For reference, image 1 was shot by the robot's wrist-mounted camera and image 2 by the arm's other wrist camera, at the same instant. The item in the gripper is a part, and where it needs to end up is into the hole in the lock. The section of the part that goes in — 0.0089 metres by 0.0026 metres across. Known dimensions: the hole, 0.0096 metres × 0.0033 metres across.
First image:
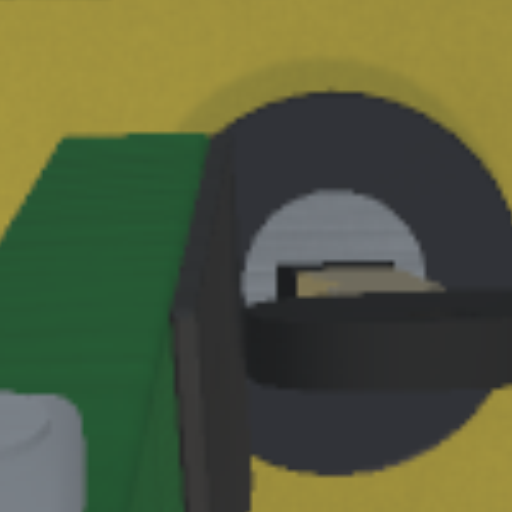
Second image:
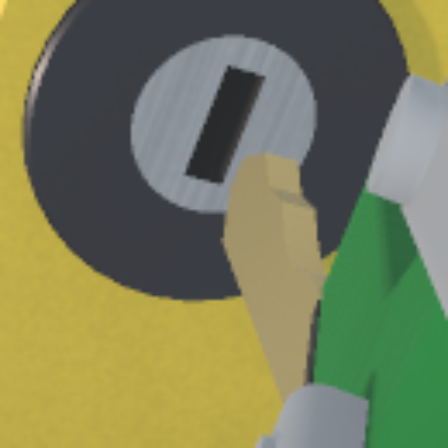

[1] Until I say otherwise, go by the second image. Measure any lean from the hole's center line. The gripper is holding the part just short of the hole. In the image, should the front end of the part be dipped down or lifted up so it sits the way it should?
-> down
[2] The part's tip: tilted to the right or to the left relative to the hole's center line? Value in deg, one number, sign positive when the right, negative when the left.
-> 3
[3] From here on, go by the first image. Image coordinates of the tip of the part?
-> (340, 286)
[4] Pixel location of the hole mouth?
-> (334, 282)
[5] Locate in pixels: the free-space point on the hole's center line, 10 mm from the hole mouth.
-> (332, 292)
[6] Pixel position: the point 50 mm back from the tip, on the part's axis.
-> (453, 353)
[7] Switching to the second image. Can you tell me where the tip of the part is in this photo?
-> (253, 176)
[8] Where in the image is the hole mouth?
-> (224, 125)
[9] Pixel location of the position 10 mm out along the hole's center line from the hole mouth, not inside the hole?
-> (258, 177)
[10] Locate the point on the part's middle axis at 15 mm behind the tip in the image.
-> (300, 290)
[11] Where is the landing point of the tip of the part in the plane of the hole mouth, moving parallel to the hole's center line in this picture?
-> (225, 133)
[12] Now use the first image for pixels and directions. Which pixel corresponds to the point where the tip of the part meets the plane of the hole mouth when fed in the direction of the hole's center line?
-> (341, 278)
